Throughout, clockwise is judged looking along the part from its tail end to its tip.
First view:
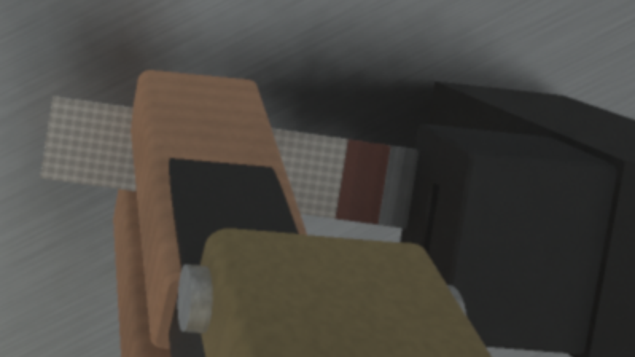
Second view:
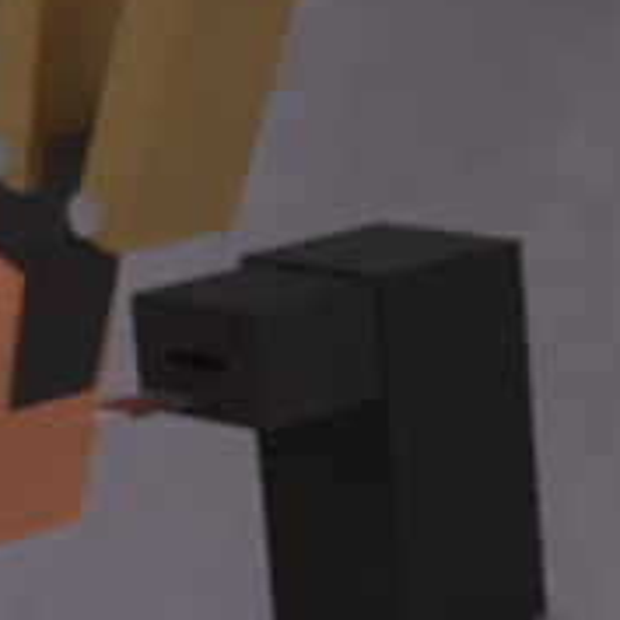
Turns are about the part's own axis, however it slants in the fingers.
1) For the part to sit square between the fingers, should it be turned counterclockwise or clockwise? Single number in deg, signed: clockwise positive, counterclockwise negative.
27

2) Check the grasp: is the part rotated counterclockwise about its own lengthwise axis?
Yes

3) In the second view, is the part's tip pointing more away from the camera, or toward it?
Away
